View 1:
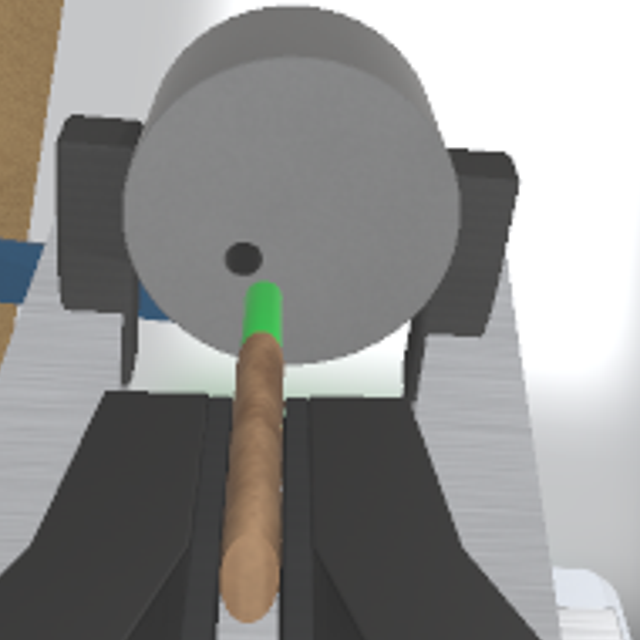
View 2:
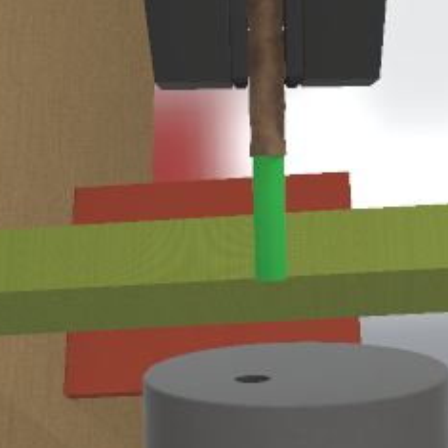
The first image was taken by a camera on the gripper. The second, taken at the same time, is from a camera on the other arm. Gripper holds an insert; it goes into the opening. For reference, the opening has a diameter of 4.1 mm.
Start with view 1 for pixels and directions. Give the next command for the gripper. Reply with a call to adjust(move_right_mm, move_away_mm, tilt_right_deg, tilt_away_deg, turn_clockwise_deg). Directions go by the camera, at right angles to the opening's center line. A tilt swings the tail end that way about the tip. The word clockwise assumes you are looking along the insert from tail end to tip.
adjust(-2.4, 1.4, 0, 0, 0)
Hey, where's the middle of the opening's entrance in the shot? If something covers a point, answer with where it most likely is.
(243, 259)
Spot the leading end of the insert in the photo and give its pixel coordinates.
(263, 296)
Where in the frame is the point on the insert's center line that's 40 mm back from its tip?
(250, 563)
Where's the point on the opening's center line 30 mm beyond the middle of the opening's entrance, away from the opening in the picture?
(230, 408)
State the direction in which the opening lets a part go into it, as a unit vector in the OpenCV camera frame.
[-0.09, -0.35, 0.93]
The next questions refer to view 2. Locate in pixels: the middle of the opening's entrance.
(252, 378)
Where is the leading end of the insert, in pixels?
(270, 279)
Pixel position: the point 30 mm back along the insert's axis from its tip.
(265, 25)
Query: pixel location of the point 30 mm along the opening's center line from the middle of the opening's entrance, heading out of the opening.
(246, 122)
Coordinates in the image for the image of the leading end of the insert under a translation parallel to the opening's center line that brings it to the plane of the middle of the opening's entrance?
(273, 375)
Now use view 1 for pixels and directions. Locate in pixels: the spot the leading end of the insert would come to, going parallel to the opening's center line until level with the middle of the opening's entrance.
(266, 249)
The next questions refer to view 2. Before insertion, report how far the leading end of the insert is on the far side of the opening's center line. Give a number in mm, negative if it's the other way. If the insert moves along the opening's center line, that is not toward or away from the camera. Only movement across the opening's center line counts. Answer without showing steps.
1.4
